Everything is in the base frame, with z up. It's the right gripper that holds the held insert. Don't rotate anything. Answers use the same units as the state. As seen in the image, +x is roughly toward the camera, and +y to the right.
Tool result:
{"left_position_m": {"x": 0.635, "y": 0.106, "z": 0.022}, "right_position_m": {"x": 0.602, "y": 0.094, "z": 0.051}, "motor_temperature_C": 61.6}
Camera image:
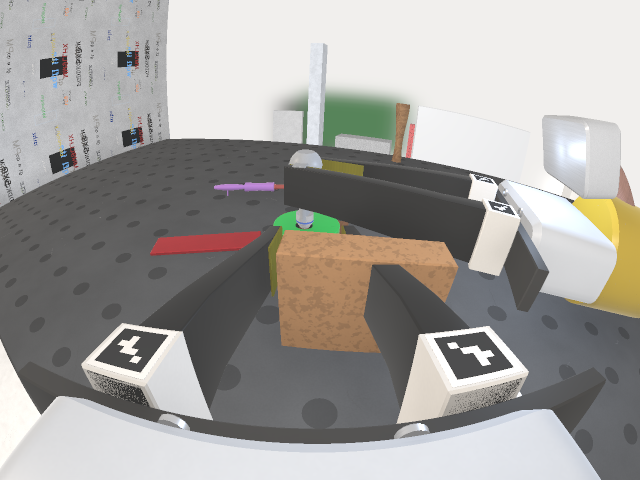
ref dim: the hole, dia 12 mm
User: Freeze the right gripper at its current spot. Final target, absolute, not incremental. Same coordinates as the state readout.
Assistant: {"x": 0.602, "y": 0.094, "z": 0.051}
